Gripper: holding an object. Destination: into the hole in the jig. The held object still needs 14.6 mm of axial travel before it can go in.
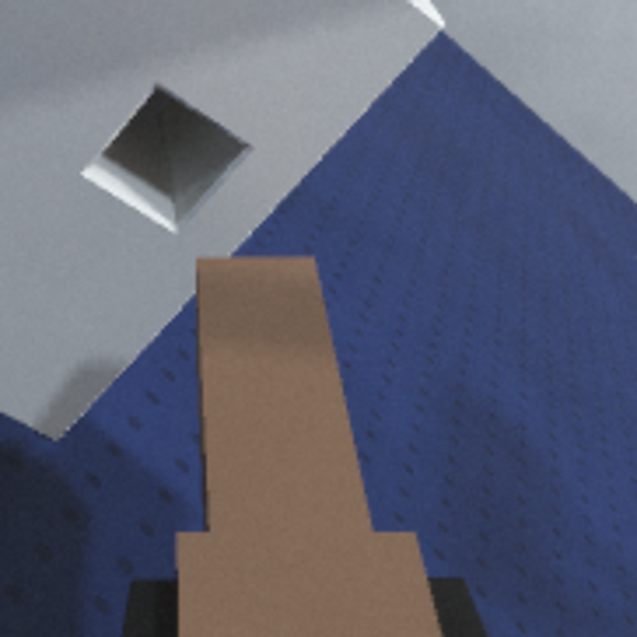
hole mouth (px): (167, 161)
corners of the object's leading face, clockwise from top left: (202, 259), (307, 258), (302, 346), (201, 346)
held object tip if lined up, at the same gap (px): (177, 218)
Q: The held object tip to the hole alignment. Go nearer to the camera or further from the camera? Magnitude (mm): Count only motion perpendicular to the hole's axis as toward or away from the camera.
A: 15.3 mm nearer
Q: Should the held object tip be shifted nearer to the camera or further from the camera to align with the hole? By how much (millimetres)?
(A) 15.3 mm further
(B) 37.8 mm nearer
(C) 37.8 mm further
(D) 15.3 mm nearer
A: D
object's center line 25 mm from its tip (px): (267, 421)
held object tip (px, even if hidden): (253, 303)
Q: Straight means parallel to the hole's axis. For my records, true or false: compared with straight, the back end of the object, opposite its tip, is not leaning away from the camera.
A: True
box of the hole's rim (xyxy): [88, 89, 247, 228]
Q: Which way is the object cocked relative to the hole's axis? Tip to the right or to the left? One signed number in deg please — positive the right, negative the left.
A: +4
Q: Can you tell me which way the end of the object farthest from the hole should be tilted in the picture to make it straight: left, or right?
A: Right
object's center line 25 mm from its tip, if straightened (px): (284, 431)
